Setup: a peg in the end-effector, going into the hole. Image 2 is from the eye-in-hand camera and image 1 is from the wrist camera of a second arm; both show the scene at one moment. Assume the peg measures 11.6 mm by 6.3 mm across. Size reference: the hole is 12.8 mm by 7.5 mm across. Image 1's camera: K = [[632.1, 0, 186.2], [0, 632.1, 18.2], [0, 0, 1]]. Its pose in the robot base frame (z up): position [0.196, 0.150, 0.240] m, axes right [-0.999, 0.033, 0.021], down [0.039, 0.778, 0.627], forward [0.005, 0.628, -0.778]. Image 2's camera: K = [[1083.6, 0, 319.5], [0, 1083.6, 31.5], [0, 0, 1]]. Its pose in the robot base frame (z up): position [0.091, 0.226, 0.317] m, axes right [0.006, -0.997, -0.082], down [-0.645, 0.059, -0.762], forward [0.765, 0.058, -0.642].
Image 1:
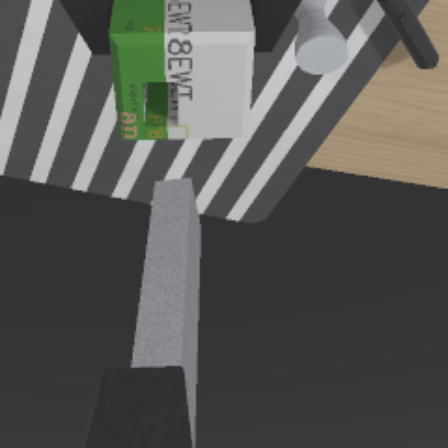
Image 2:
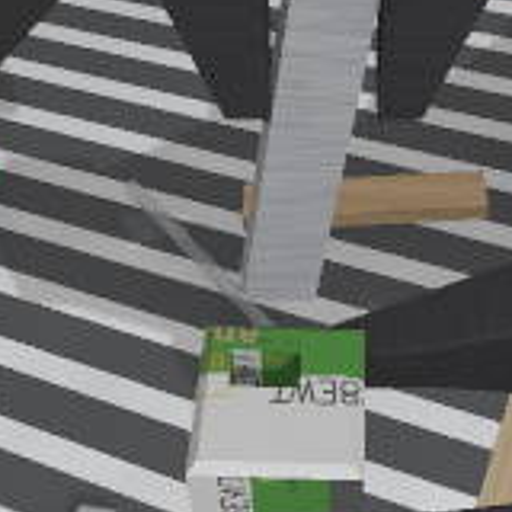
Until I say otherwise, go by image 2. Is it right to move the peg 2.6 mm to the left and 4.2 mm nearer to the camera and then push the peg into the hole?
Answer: Not yet. That move goes the wrong way. Tilt the peg's tail end 8.4 degrees to the left and 2.3 degrees nearer to the camera, pivoting on its tip. Turn it 8.7 degrees clockwise, as seen from its tail end. Shift the peg 2.6 mm to the left and 4.2 mm further from the camera. Then guide it straight in.
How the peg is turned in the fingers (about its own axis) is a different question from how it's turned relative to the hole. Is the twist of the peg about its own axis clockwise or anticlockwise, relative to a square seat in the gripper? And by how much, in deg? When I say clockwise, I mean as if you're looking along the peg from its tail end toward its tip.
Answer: Anticlockwise, 7.3 degrees
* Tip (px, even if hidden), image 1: [178, 201]
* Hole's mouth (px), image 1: [160, 105]
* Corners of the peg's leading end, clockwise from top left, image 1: [161, 181], [187, 178], [196, 221], [170, 224]
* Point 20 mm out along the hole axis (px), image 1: [158, 175]
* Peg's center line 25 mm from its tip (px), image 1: [169, 325]
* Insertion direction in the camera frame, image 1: [-0.01, -0.56, 0.83]
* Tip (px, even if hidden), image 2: [276, 288]
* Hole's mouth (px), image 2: [265, 368]
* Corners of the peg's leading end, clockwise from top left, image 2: [245, 277], [305, 276], [308, 299], [247, 300]
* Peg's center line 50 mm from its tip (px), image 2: [320, 47]
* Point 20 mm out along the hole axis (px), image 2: [261, 301]
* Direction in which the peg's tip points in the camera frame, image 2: [-0.14, 0.79, 0.60]
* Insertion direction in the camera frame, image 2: [0.00, 0.77, 0.64]
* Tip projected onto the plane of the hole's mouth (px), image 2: [280, 387]
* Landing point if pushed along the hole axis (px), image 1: [178, 94]
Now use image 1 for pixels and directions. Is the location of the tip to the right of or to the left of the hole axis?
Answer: Right
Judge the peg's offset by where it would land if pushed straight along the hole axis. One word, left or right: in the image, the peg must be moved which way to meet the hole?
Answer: left
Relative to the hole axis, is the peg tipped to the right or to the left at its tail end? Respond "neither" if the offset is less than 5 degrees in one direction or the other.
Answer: neither
